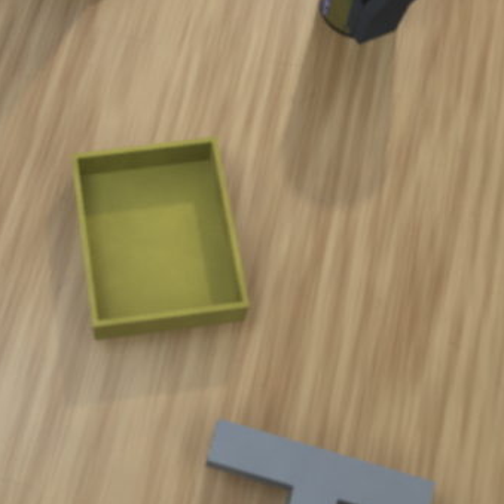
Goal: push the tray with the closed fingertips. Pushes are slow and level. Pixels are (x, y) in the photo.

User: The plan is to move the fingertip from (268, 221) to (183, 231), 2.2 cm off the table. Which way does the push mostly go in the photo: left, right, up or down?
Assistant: left

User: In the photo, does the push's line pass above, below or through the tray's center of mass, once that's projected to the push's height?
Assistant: Through it

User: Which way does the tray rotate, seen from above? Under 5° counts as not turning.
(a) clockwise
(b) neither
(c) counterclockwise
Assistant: b
